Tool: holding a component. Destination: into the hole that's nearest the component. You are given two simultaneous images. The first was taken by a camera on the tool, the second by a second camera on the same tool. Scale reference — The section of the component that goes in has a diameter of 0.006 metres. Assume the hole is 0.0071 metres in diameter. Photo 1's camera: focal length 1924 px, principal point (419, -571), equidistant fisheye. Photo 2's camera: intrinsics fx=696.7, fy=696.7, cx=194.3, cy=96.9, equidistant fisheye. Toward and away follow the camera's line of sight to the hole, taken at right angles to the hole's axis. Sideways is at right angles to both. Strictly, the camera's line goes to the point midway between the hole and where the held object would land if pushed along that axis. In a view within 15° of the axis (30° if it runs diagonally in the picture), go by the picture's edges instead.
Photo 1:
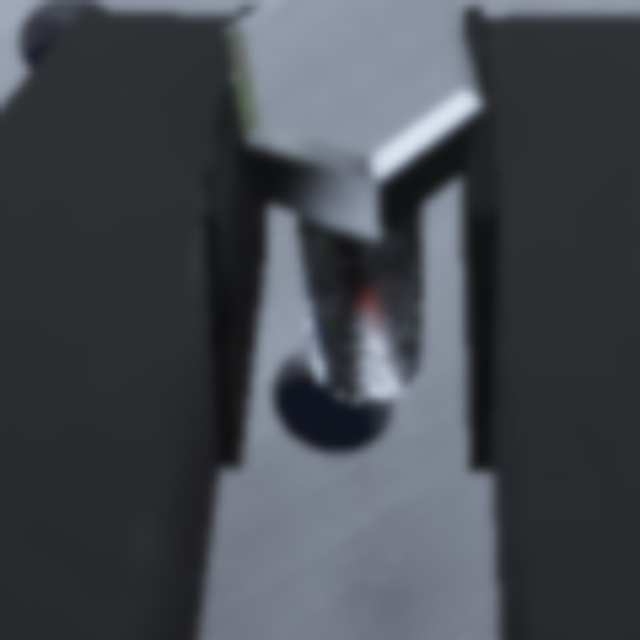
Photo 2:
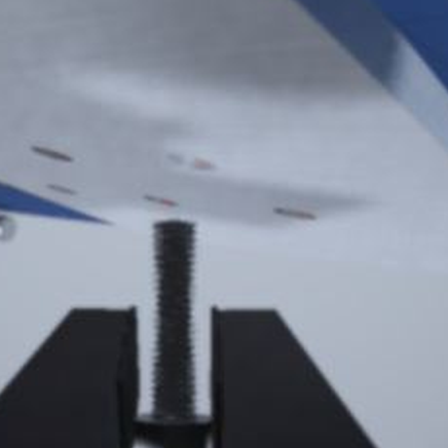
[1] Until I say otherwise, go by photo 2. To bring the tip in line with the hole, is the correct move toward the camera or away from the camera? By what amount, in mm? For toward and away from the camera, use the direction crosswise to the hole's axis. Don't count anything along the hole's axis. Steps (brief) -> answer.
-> Photo 2: tip at (174, 222), hole at (191, 162)
Photo 1: tip at (368, 356), hole at (333, 397)
Let g be the gap along the axis, d the offset away from photo 2's camera, and s the offset to the right in photo 2
s ≈ -0.4 mm
In photo 2 it looks 7.8 mm out along the axis: 0.98 g + 0.21 d = 7.8
In photo 1 it looks 2.9 mm out along the axis: 0.4 g + 0.85 d - 0.33 s = 2.9
Solving: g = 8.1 mm, d = -0.5 mm
Answer: 0.5 mm away
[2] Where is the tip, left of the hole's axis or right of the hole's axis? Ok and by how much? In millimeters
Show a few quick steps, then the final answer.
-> Tip at (174, 222), hole at (191, 162)
Gap along the axis ≈ 8.1 mm
Pushed straight in, it lands at (189, 161)
Its miss has a component of 2.8 px left
Scale that way ≈ 7.75 px/mm
Offset = 2.8 / 7.75 = 0.4 mm
Answer: 0.4 mm left
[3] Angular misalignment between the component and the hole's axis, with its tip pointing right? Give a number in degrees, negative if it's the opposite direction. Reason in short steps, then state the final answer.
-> Tip at (174, 222)
20 mm back along its center line: (174, 380)
If it were straight, that would be at (137, 376)
The difference has a component of 36.3 px right
At about 8.13 px/mm, that's 36.3 / 8.13 = 4.5 mm
Its tail end leans asin(4.5 / 20) = 13° that way, so its tip points left
Answer: -13
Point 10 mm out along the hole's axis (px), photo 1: (369, 331)
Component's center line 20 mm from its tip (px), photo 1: (358, 182)
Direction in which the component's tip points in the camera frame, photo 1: [0.00, 0.78, 0.63]
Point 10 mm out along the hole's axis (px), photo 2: (173, 237)
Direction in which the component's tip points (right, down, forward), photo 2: [0.00, -0.95, 0.30]
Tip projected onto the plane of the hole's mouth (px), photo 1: (338, 409)
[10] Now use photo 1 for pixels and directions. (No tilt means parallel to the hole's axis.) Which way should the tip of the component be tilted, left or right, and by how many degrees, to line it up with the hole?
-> Left, 12 degrees
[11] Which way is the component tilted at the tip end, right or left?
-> Right
